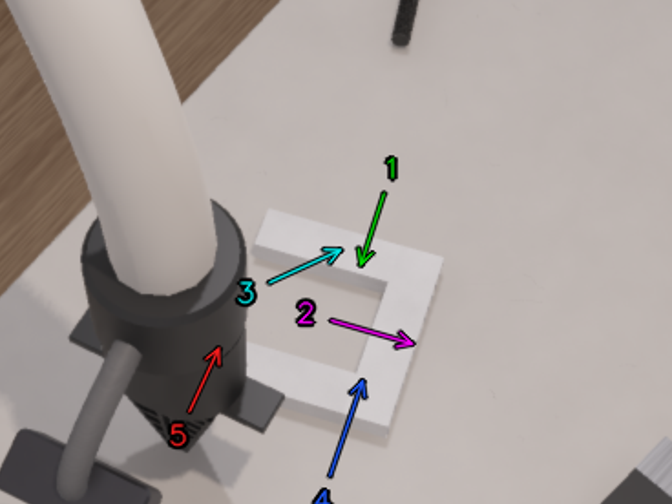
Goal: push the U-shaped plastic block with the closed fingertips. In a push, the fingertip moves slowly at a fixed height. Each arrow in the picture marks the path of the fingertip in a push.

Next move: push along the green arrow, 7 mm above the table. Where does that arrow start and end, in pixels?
From (384, 193) to (361, 264)

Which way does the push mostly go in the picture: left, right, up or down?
down

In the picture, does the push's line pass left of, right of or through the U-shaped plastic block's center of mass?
Through it

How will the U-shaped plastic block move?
It slides along with almost no turn.
